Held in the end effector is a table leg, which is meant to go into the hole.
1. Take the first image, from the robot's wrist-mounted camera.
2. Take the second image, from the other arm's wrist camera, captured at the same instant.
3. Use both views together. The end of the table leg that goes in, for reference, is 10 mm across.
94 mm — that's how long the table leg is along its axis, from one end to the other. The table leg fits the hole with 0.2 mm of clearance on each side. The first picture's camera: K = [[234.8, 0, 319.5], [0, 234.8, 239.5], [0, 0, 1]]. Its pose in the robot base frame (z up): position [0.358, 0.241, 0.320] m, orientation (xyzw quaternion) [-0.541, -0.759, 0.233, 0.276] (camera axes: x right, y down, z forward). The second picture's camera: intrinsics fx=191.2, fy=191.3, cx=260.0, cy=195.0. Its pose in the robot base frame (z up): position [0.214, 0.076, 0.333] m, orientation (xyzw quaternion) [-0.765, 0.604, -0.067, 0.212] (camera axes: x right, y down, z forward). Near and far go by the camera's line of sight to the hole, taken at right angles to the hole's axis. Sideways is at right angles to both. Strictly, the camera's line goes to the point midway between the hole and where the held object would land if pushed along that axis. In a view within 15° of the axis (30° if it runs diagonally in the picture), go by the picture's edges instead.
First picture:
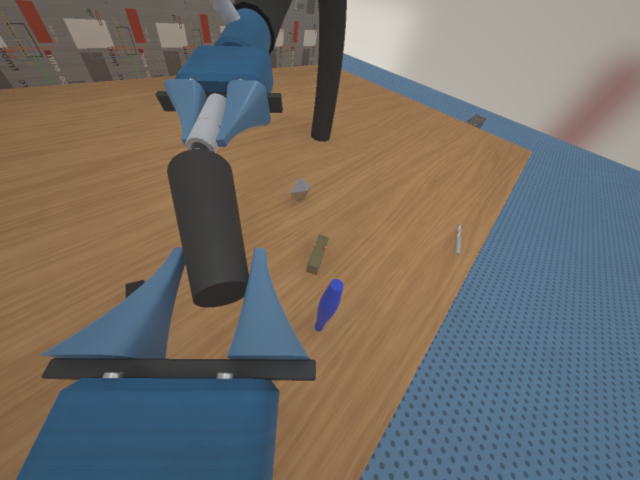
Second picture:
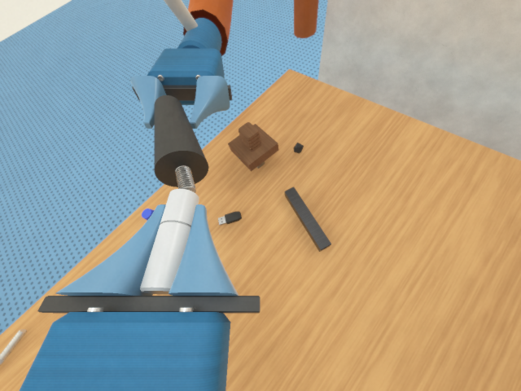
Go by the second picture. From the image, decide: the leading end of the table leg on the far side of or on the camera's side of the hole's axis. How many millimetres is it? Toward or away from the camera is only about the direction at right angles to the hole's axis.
1 mm to the far side
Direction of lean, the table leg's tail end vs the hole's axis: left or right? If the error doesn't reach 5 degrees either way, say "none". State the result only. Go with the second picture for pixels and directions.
left
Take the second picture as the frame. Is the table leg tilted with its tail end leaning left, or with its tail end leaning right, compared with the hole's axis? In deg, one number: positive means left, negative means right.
+19
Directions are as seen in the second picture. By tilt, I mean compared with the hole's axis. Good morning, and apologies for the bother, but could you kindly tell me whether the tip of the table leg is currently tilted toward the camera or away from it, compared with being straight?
Toward
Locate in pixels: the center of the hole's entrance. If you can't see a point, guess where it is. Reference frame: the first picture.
(200, 149)
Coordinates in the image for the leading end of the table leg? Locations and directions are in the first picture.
(198, 155)
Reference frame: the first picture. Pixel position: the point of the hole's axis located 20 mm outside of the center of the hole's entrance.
(190, 171)
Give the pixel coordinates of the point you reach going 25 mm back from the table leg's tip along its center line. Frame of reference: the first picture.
(203, 182)
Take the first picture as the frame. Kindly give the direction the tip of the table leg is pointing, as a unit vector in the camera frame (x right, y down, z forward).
[-0.37, -0.79, 0.49]
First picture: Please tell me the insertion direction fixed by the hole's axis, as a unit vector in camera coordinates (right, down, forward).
[0.00, -0.84, 0.54]
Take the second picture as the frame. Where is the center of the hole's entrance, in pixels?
(184, 196)
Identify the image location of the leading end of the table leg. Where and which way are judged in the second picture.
(188, 192)
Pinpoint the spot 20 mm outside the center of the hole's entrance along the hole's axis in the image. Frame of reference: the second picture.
(191, 170)
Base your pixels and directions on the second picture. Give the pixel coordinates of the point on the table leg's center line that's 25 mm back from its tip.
(181, 163)
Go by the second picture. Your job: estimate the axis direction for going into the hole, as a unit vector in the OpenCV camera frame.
[0.00, 0.84, -0.55]
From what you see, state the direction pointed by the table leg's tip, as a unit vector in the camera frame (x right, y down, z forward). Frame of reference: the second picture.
[0.37, 0.78, -0.51]
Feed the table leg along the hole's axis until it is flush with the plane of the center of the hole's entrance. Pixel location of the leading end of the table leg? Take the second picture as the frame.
(186, 197)
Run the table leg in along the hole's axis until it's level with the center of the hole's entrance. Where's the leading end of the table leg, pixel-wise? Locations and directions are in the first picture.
(200, 151)
